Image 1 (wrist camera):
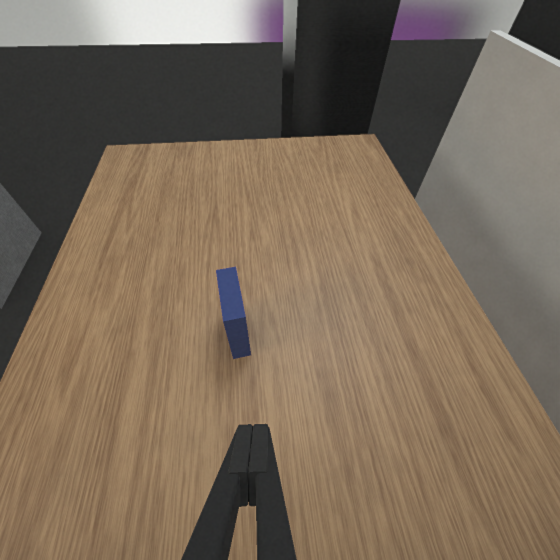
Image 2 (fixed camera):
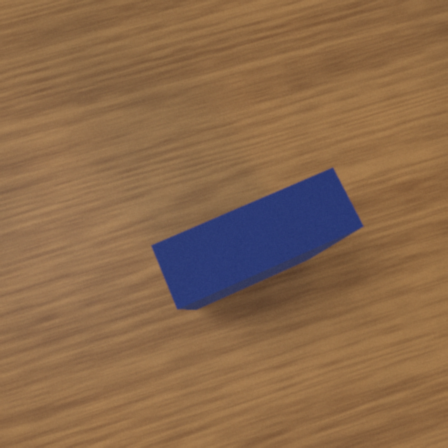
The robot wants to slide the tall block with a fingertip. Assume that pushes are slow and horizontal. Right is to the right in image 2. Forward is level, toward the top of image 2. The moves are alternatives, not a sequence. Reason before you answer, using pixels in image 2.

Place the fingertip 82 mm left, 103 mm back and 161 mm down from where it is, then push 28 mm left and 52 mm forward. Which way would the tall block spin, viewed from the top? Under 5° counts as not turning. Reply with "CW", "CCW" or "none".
Center of mass: [249, 254]
Path: [363, 346] to [302, 240]
Looking along the push, its line passes 32 mm right of the center of mass.
Pushing on the right turns it counterclockwise.
Answer: CCW

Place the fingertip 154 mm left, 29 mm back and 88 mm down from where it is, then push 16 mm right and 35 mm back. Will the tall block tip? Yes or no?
Center of mass: [249, 254]
Path: [212, 146] to [258, 245]
The push is 84 mm up, and the edge of the base is 11 mm past the center of mass.
Tipping takes table friction over about 0.1, and most tables have more.
Answer: Yes

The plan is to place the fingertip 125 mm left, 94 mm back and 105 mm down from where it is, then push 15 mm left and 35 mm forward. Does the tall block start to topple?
Center of mass: [249, 254]
Path: [294, 333] to [251, 238]
The push is 67 mm up, and the edge of the base is 11 mm past the center of mass.
Tipping takes table friction over about 0.2, and most tables have more.
Answer: Yes
